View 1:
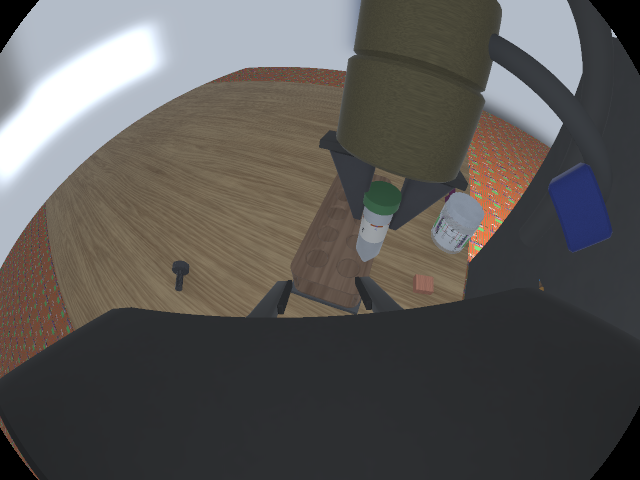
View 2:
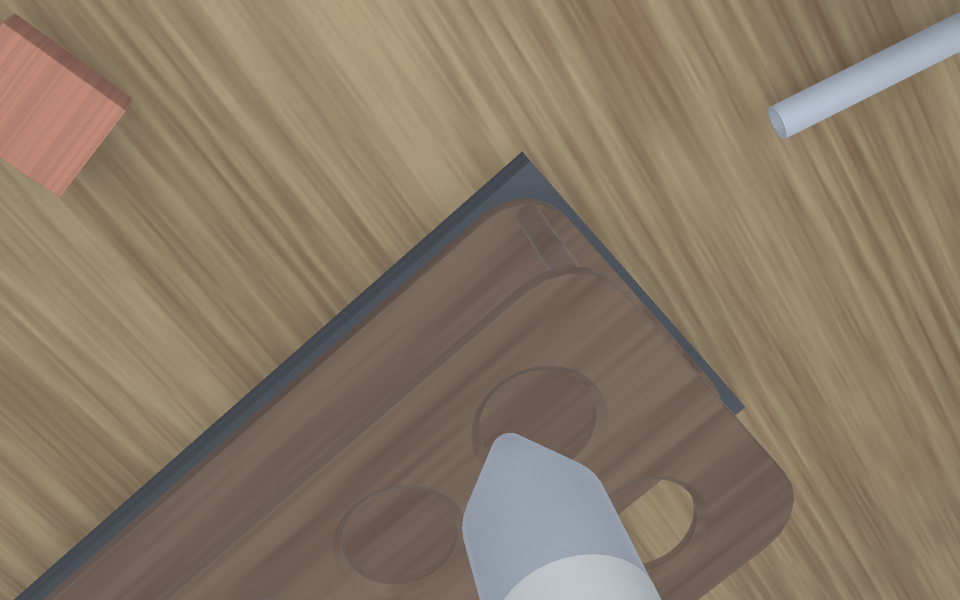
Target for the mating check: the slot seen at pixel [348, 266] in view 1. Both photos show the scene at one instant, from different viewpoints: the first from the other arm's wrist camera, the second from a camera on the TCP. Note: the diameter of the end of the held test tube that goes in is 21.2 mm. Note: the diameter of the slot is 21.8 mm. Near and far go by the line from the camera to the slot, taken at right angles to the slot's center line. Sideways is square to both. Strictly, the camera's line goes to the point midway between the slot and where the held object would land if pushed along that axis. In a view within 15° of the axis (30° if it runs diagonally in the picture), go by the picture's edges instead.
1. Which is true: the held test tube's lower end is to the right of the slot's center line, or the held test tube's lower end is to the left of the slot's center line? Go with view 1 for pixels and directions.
right
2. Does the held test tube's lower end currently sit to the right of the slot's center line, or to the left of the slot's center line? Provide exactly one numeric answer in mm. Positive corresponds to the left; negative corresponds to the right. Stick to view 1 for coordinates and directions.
-13.0
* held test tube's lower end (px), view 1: (364, 259)
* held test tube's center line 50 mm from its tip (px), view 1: (374, 224)
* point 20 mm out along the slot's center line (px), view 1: (350, 256)
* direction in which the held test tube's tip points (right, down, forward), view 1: [0.02, 0.59, 0.80]
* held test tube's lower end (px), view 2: (508, 447)
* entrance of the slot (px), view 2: (540, 427)
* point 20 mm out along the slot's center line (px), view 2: (569, 492)
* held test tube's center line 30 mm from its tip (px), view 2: (555, 569)
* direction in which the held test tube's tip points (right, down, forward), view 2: [-0.18, -0.41, 0.90]
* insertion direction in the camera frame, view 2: [-0.18, -0.41, 0.90]
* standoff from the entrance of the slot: 18.3 mm
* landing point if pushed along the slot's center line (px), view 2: (486, 390)
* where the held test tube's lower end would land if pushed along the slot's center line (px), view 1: (361, 269)
